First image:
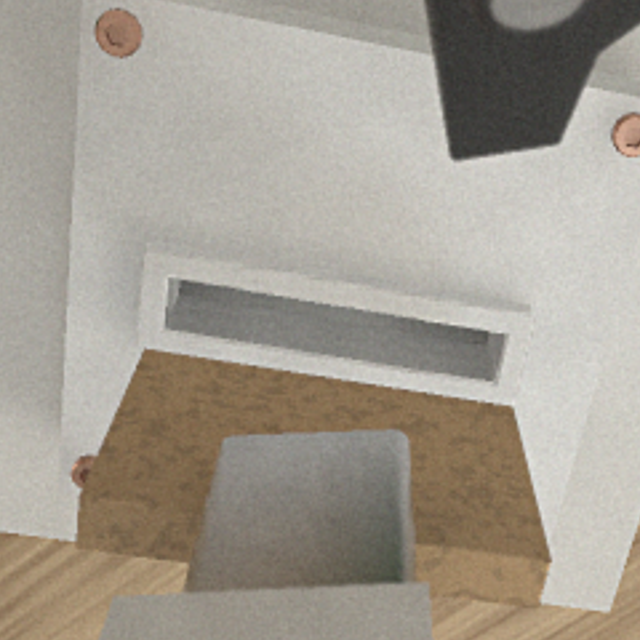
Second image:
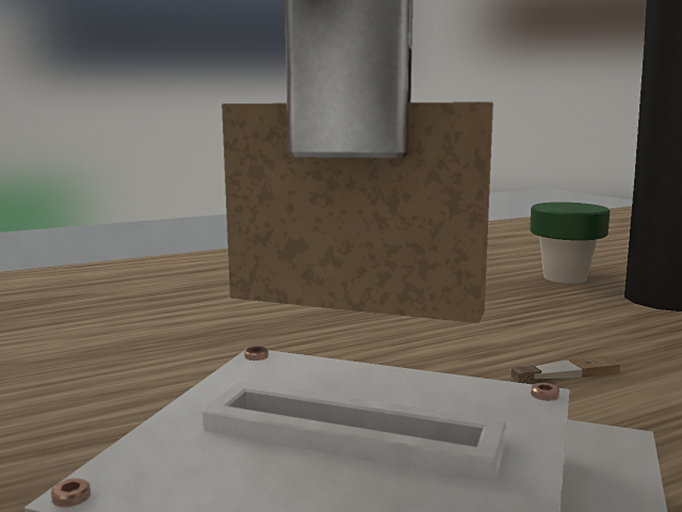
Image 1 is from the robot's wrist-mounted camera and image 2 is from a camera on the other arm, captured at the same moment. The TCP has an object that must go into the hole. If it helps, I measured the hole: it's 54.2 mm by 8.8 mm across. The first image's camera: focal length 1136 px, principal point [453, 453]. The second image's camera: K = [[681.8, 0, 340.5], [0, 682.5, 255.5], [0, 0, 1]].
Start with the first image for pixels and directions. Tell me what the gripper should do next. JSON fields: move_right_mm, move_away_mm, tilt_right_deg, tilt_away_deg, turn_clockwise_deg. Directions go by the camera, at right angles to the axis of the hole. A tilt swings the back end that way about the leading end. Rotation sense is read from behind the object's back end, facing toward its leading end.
{"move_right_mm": 0.3, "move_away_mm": -0.4, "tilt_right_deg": 0, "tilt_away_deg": 0, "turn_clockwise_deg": 0}

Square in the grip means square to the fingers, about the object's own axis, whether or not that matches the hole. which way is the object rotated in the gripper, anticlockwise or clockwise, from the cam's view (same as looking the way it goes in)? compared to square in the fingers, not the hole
clockwise

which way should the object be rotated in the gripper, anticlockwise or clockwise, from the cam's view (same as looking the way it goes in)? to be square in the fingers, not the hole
anticlockwise
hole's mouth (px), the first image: [336, 332]
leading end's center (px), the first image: [329, 399]
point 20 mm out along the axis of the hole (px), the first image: [332, 385]
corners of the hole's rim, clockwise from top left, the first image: [168, 278], [506, 335], [494, 383], [163, 330]
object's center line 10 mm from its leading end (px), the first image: [327, 431]
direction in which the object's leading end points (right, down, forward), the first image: [-0.06, -0.48, 0.88]
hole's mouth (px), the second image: [350, 415]
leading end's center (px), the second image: [352, 305]
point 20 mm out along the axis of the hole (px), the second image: [350, 324]
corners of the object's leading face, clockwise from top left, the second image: [230, 298], [245, 290], [484, 313], [479, 323]
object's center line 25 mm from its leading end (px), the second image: [351, 182]
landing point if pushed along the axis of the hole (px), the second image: [352, 414]
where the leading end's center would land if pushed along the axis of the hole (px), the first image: [335, 334]

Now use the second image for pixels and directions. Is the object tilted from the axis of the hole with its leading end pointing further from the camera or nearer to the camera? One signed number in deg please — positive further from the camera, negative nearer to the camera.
0
